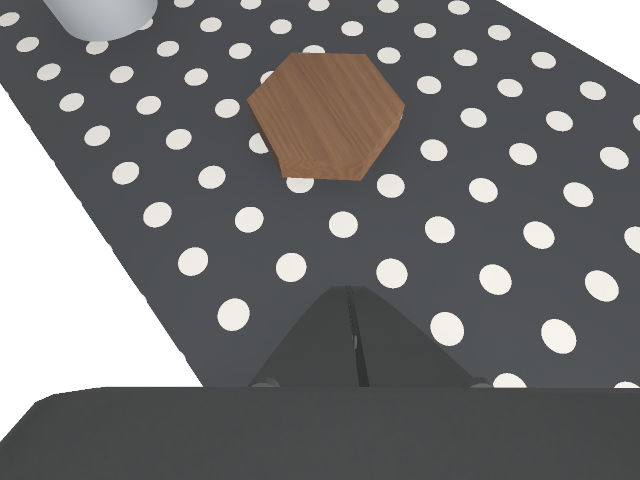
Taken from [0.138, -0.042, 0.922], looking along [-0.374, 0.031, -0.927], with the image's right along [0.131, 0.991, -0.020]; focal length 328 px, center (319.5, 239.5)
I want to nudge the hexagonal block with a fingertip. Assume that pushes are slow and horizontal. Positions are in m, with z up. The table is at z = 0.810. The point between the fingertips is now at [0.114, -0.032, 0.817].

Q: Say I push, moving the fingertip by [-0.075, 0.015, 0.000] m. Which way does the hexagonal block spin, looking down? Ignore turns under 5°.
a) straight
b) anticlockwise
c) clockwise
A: b
